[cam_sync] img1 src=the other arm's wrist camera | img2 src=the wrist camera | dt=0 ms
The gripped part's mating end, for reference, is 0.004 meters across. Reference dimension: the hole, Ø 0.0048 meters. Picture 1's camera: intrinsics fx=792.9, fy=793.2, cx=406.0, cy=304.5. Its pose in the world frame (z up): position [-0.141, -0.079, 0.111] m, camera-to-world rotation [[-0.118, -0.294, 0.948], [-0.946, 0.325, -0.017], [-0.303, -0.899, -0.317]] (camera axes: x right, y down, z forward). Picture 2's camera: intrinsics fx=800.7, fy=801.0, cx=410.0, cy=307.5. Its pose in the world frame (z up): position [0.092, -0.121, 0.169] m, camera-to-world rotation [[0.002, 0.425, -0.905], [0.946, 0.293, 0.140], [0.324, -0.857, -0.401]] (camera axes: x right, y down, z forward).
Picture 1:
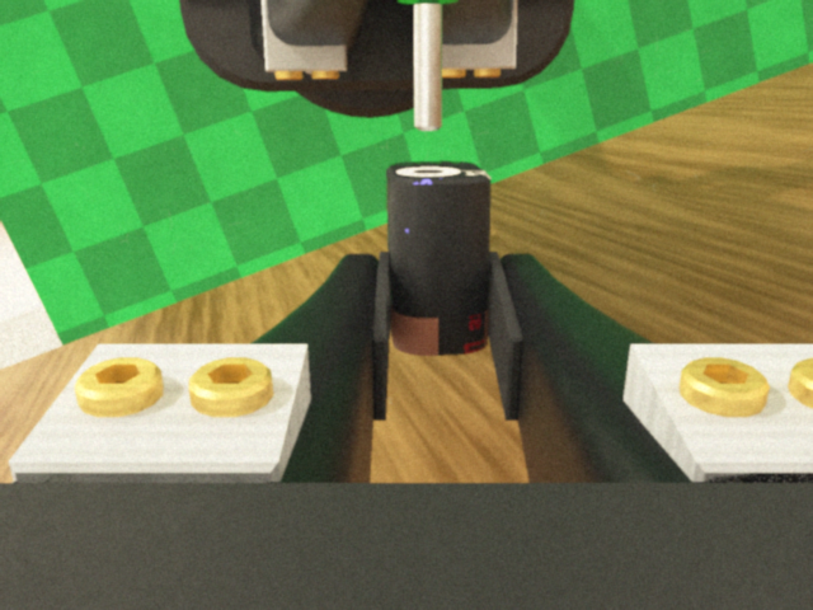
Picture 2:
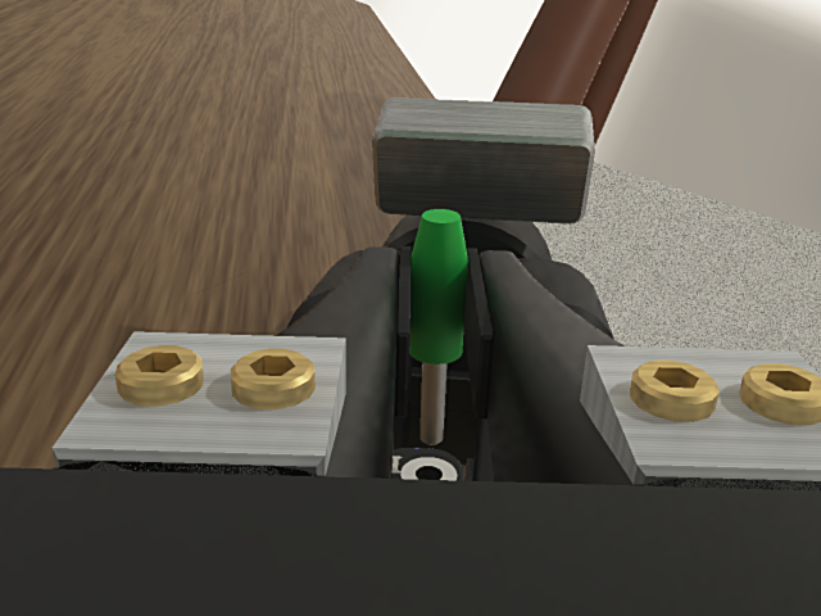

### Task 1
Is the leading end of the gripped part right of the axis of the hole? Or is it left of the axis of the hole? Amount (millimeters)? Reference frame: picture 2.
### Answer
Right, 0.1 mm
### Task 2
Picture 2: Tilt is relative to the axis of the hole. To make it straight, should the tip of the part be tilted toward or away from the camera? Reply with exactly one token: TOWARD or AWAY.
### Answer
TOWARD
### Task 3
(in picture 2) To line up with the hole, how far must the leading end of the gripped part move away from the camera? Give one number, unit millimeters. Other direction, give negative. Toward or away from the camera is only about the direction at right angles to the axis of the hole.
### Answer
-1.2
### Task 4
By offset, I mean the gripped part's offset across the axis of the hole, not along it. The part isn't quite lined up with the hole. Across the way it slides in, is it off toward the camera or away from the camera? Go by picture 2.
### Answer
away
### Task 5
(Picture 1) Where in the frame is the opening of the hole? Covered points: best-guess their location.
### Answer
[428, 171]
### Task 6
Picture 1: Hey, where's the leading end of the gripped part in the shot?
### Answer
[428, 130]
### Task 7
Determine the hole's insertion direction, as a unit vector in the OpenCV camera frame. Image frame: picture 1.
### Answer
[0.01, 0.95, 0.30]
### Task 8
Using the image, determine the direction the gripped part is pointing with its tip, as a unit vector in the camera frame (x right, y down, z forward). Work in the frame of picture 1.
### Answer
[0.01, 0.97, 0.25]
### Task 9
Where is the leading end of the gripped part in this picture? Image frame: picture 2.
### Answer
[431, 440]
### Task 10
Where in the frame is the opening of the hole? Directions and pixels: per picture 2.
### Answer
[429, 474]
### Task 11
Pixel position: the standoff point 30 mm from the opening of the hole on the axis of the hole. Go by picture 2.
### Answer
[436, 318]
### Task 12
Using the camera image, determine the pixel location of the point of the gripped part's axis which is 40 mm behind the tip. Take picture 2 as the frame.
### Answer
[440, 222]
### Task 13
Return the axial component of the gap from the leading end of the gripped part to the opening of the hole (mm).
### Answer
6.3 mm
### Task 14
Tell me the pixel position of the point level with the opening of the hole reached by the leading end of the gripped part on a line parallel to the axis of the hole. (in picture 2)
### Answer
[429, 470]
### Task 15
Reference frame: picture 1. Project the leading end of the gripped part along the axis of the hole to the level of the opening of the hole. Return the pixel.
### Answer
[428, 172]
